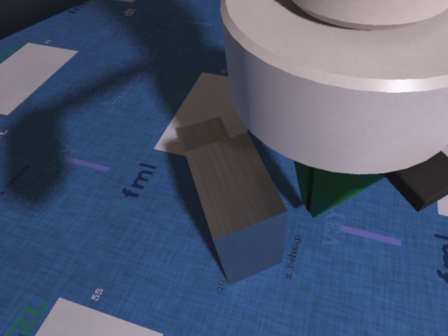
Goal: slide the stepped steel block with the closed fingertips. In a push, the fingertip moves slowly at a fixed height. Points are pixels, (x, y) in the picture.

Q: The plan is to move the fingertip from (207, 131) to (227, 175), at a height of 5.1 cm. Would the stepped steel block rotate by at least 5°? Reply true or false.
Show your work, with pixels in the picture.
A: In the picture, it goes mostly down.
The center of mass is at (231, 198). Projected to the push's height, it's at (226, 172).
The push's line passes through the center of mass.
Pushing down, through the center of mass, slides it with almost no turn.
Answer: false
